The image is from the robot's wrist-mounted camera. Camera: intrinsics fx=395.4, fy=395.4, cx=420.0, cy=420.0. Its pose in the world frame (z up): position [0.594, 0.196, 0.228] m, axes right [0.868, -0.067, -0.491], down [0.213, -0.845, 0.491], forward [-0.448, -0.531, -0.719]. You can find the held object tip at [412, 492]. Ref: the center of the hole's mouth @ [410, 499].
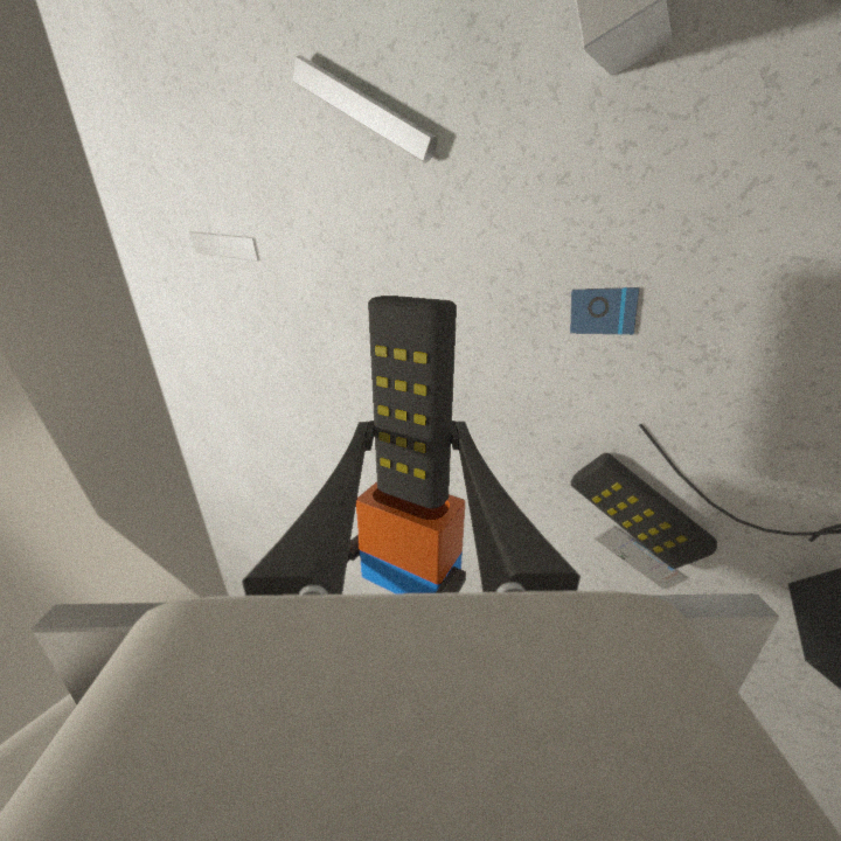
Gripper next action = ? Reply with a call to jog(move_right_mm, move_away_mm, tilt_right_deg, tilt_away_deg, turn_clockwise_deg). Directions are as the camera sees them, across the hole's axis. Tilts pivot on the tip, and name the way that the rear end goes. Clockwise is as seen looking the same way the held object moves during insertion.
jog(-0.9, 0.4, 0, 0, 0)

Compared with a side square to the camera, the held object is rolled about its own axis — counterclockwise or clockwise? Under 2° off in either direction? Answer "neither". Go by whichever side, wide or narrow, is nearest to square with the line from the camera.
Clockwise

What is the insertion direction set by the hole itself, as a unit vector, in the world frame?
[0.00, -0.99, 0.14]

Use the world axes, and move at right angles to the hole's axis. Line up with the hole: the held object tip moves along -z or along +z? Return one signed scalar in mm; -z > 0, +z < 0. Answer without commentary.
-0.1

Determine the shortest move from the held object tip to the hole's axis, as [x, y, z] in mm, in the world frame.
[-1.0, 0.0, 0.1]

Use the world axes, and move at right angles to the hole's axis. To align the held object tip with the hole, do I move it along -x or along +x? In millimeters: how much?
-x, 1.0 mm

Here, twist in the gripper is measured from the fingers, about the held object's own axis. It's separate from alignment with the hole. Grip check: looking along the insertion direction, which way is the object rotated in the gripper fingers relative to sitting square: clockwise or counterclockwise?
Clockwise

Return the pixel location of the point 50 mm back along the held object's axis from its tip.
[411, 387]

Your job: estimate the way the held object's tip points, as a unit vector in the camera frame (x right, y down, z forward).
[0.00, 0.91, 0.42]

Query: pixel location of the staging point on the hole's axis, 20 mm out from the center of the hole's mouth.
[410, 461]

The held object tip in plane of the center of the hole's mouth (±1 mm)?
No

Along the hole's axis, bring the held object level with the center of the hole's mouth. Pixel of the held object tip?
[412, 500]
